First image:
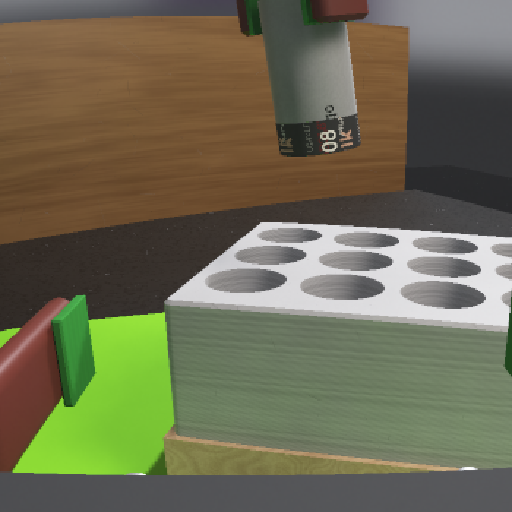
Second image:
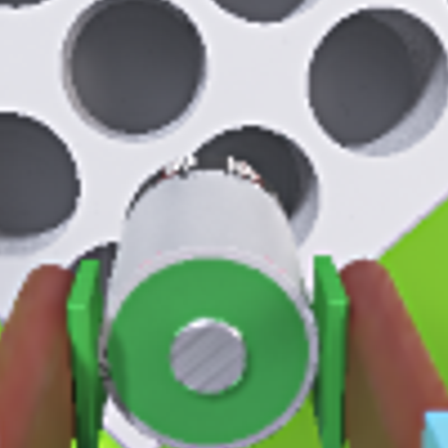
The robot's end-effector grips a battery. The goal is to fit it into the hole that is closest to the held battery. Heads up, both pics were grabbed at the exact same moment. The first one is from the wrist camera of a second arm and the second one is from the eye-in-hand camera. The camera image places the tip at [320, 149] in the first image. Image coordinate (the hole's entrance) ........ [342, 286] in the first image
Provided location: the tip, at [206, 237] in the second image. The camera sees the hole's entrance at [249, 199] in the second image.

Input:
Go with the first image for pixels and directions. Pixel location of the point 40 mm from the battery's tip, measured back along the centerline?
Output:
[303, 25]
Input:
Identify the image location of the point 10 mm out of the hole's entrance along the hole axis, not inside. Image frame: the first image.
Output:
[342, 256]
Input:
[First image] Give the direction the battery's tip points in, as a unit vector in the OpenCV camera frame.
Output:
[0.14, 0.89, 0.43]
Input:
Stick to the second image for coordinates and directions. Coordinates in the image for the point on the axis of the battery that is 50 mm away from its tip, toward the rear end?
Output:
[208, 354]
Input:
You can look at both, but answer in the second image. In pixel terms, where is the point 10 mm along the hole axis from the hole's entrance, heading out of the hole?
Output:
[254, 204]
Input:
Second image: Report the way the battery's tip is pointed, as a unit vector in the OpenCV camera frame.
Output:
[0.00, -0.37, 0.93]
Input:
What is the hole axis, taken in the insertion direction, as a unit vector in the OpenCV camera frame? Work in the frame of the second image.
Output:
[-0.05, -0.24, 0.97]
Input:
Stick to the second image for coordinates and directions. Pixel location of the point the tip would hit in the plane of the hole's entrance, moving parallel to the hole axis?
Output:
[194, 205]
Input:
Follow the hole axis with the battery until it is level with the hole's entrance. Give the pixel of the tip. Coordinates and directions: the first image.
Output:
[319, 279]
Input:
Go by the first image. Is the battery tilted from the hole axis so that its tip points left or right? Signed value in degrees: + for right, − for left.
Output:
7.7
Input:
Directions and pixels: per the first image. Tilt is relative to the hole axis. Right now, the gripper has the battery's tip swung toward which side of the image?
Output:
Right
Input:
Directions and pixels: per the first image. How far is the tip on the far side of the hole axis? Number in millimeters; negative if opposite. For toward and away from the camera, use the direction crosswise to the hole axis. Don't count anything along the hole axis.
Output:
7.5
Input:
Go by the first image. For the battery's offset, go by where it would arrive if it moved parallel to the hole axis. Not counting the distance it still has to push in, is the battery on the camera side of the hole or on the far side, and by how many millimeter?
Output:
On the far side, 7.5 mm.
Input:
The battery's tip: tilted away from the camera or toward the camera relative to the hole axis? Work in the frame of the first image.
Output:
away
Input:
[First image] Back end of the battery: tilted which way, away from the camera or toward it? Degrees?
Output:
Toward the camera, 2.8°
